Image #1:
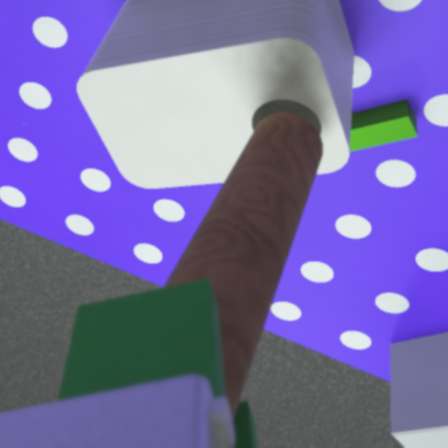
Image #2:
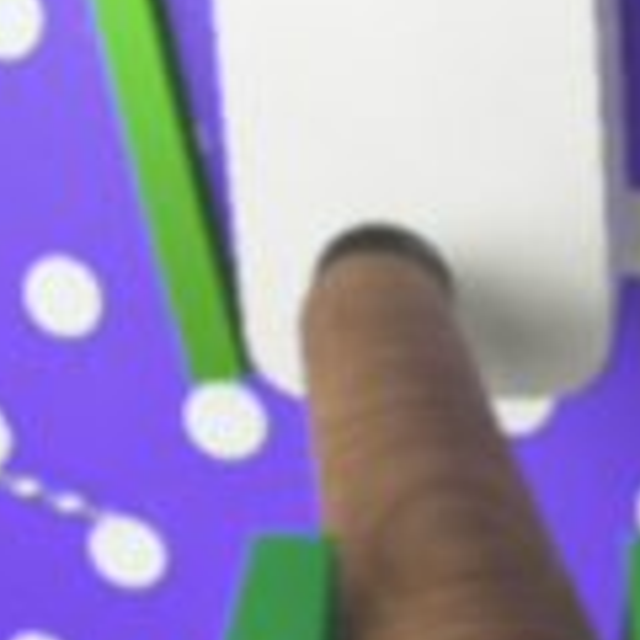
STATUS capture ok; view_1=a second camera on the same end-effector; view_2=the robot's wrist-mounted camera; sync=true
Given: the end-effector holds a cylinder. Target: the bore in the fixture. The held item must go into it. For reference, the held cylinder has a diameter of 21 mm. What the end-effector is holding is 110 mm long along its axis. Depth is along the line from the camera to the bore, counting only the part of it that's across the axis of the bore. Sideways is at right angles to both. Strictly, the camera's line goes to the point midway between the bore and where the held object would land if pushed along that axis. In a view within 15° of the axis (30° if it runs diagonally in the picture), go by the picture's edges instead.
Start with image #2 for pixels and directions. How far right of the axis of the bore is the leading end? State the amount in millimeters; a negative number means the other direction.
1.4
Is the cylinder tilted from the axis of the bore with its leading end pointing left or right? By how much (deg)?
13° left
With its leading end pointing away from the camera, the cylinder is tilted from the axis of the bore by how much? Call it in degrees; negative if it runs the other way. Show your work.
Leading end at [373, 325]
50 mm back along its center line: [412, 467]
If it were straight, that would be at [276, 480]
The difference has a component of 73.3 px closer to the camera
At about 8.16 px/mm, that's 73.3 / 8.16 = 9.0 mm
Its rear end leans asin(9.0 / 50) = 10° that way, so its leading end points farther from the camera
So: 10
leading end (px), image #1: [287, 145]
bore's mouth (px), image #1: [286, 126]
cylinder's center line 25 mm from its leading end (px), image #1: [267, 188]
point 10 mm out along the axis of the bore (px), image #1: [282, 149]
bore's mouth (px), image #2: [382, 293]
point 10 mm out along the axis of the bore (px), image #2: [367, 316]
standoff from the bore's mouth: 9.3 mm
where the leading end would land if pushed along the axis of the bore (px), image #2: [387, 303]
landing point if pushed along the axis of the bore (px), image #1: [290, 124]
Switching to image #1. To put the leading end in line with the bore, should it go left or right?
left
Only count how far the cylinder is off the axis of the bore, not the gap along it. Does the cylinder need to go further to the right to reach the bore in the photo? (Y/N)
N
